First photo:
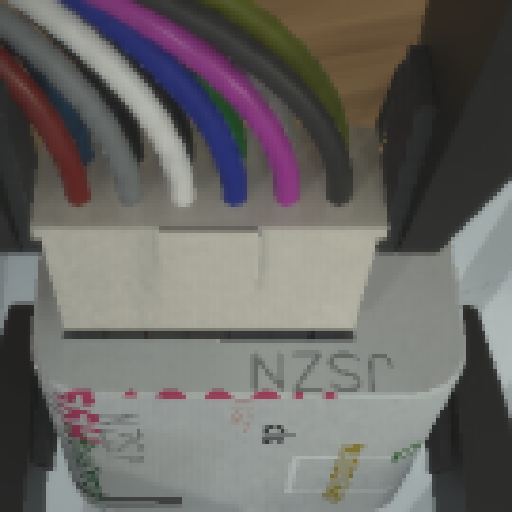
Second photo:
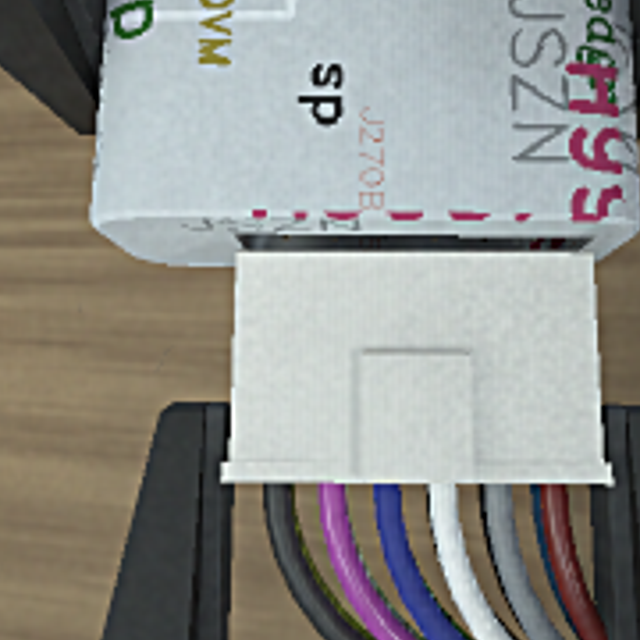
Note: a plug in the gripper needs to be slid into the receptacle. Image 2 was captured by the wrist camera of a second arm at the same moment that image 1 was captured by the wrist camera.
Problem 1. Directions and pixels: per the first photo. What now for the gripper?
It's lined up and straight, so push it straight in.
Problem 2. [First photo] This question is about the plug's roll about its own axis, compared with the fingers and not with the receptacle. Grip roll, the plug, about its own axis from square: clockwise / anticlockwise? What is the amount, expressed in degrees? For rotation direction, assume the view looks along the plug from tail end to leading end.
0°
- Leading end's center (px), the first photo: [208, 285]
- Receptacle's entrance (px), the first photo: [208, 292]
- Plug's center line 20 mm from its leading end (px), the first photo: [208, 199]
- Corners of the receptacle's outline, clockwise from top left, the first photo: [70, 246], [346, 247], [354, 340], [63, 338]
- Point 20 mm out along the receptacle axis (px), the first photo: [209, 208]
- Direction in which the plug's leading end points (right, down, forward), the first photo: [0.02, 0.48, 0.88]
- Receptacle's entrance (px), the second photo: [411, 247]
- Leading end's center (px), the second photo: [411, 260]
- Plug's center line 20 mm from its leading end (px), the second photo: [412, 436]
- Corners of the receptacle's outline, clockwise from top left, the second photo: [233, 233], [596, 236], [566, 260], [250, 257]
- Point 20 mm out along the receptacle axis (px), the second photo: [411, 422]
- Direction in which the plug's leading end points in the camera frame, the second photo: [0.01, -0.98, 0.22]
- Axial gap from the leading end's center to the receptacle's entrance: 1.5 mm
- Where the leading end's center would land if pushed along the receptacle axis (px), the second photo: [411, 248]
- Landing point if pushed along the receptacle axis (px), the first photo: [208, 291]
